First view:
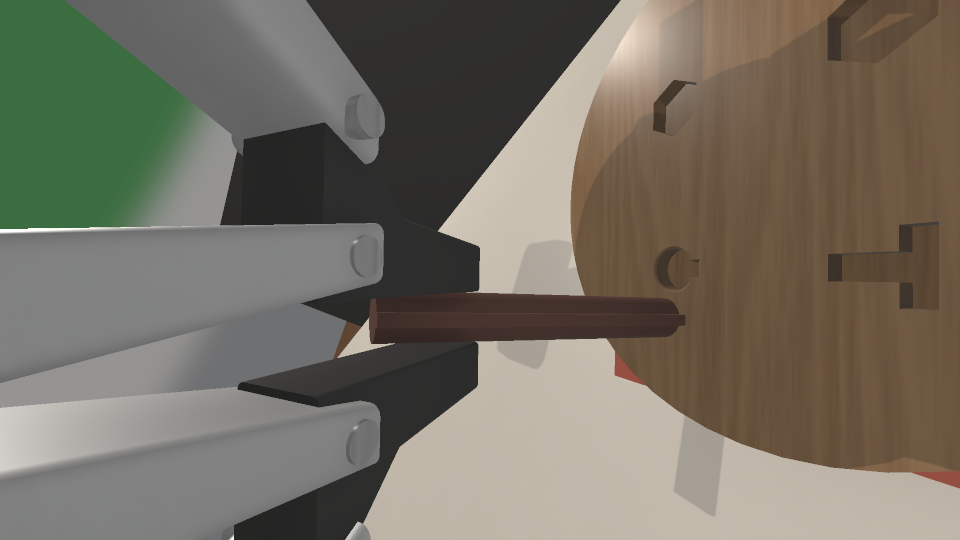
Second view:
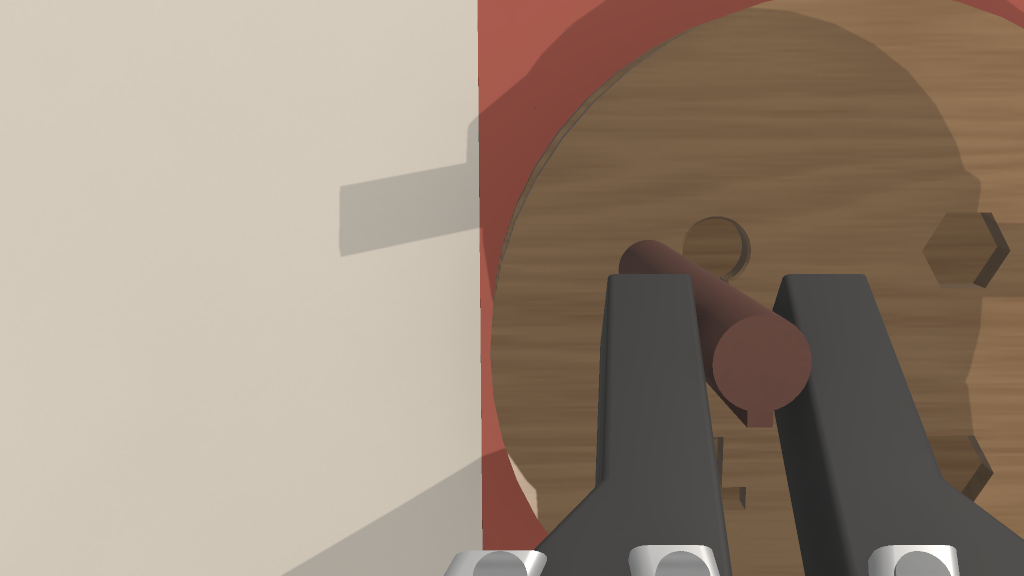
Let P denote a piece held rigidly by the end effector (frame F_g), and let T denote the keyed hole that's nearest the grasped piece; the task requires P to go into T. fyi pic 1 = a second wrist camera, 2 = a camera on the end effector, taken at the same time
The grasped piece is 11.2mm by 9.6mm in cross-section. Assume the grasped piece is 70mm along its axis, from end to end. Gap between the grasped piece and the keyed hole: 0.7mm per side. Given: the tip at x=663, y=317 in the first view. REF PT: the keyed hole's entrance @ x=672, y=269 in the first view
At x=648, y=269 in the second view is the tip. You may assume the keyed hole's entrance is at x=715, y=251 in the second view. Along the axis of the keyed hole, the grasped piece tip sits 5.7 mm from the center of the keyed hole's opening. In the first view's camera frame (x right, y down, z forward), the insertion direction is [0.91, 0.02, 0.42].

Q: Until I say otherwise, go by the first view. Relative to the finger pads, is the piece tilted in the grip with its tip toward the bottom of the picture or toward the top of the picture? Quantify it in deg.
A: down, 2 degrees
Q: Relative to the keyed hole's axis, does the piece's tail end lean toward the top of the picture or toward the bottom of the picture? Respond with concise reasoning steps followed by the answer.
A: Tip at x=663, y=317
50 mm back along its center line: x=475, y=316
If it were straight, that would be at x=479, y=325
The difference has a component of 7.9 px toward the top of the picture
At about 5.13 px/mm, that's 7.9 / 5.13 = 1.5 mm
Its tail end leans asin(1.5 / 50) = 2° that way, so its tip points toward the bottom of the picture
Final answer: up
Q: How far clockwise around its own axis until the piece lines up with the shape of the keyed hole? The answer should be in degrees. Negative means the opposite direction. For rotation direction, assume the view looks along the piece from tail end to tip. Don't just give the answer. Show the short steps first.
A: Across its tip, its midline runs from x=662, y=336 to x=663, y=298
Matched to the keyed hole, that would run from x=662, y=336 to x=663, y=298
So it's rolled about 0°
Final answer: 0
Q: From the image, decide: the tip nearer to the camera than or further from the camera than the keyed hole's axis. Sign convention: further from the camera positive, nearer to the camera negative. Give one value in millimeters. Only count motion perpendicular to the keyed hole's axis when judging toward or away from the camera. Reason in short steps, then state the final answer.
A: The first view: tip at x=663, y=317, keyed hole at x=672, y=269
The second view: tip at x=648, y=269, keyed hole at x=715, y=251
Let g be the gap along the axis, d the offset away from the first view's camera, and s the offset downward in the first view
s ≈ 12.1 mm
In the first view it looks 1.7 mm out along the axis: 0.63 g + 0.77 d - 0.07 s = 1.7
In the second view it looks -6.6 mm out along the axis: 0.24 g - 0.63 d - 0.73 s = -6.6
Solving: g = 5.7 mm, d = -1.4 mm
Final answer: -1.4
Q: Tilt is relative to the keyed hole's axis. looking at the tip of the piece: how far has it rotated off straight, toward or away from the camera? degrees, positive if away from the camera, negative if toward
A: -2°
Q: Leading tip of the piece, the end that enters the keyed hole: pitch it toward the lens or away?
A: Away
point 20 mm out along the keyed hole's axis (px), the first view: x=613, y=267
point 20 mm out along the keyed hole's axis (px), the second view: x=741, y=271
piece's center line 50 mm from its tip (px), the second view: x=716, y=325
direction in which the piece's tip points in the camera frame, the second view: [-0.03, -0.15, 0.99]
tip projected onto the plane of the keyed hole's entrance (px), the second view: x=643, y=263
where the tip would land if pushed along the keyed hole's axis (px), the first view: x=679, y=316
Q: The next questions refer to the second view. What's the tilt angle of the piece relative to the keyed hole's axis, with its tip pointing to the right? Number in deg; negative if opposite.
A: -2
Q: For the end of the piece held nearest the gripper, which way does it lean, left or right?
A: right
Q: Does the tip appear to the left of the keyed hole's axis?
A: yes
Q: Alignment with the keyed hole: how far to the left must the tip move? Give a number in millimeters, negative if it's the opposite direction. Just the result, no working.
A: -12.0
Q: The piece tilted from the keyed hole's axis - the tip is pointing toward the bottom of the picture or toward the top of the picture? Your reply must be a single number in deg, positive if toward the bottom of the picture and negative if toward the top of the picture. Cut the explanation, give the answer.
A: 2
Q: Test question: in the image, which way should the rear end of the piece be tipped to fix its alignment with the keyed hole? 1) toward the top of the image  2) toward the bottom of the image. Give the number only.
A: 2
